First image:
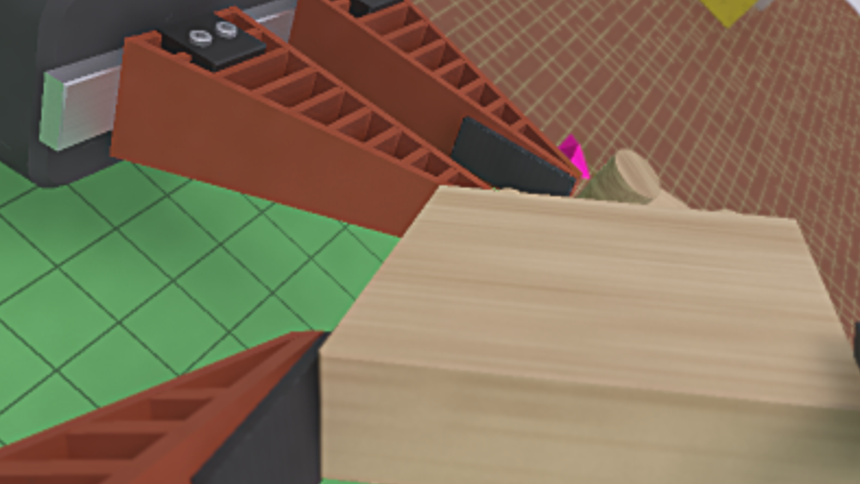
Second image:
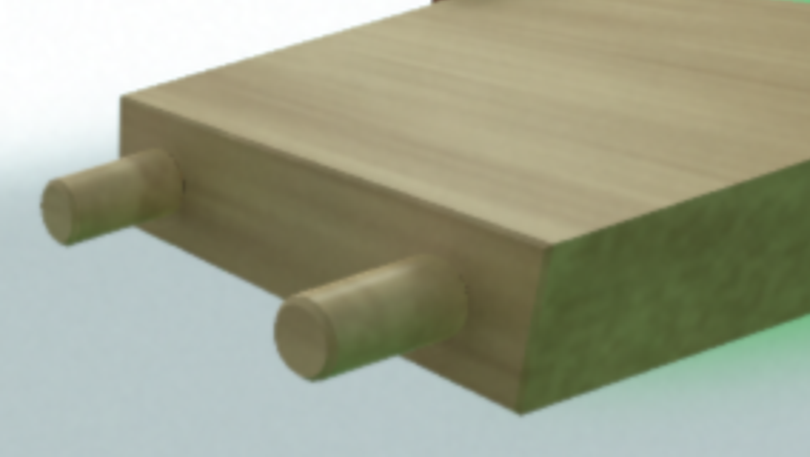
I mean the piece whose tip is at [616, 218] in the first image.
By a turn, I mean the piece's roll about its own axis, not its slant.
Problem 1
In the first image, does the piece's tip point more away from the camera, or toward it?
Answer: Away
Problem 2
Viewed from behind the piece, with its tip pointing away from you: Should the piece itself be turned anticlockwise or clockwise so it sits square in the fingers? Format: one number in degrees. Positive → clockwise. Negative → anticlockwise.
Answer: -7
